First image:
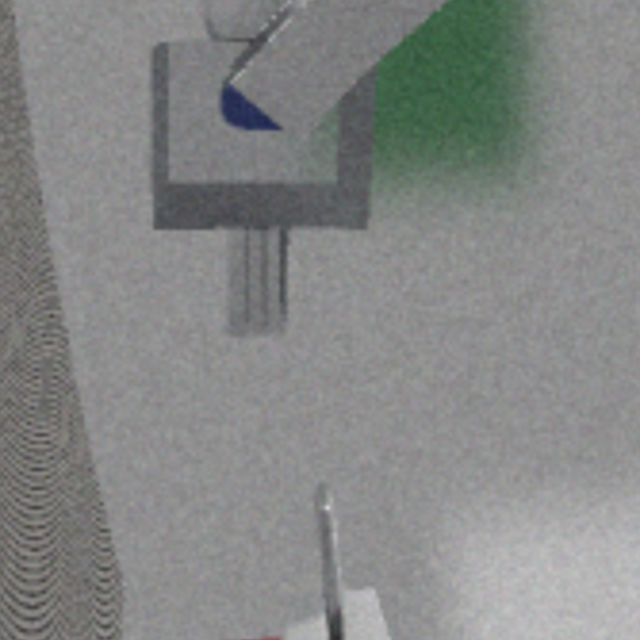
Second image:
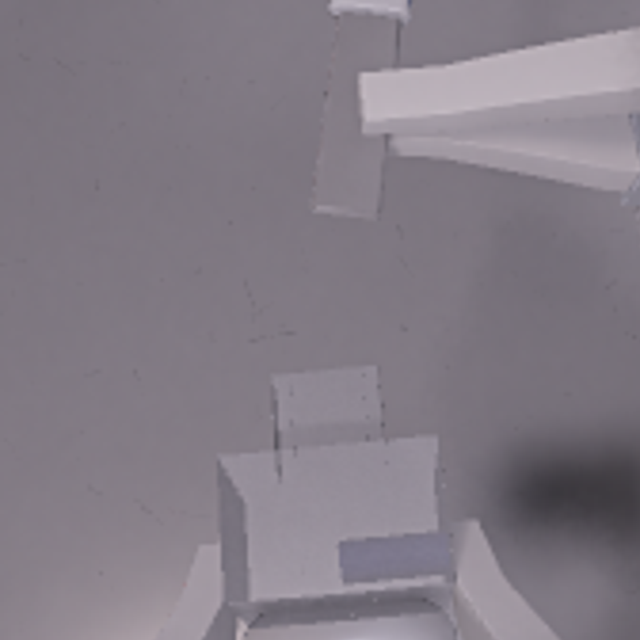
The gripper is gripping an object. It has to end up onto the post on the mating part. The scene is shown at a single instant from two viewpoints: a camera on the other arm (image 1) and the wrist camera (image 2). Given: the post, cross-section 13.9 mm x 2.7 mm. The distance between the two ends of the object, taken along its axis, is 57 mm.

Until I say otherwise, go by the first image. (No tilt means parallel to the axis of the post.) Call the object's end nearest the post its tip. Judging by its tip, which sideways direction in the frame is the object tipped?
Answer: Left
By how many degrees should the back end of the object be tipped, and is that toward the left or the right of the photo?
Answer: 7°, toward the left.
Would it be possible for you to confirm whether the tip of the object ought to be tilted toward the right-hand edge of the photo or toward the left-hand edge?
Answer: It ought to be tilted toward the right-hand edge.
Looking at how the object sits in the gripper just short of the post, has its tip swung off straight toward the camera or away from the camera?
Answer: Its tip has swung 11° away from the camera.
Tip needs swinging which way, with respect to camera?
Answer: Toward the camera.
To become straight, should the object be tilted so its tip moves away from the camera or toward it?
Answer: It should be tilted so its tip moves toward the camera.
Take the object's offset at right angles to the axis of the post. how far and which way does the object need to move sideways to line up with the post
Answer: 7.7 mm right
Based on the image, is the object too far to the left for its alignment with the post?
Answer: Yes
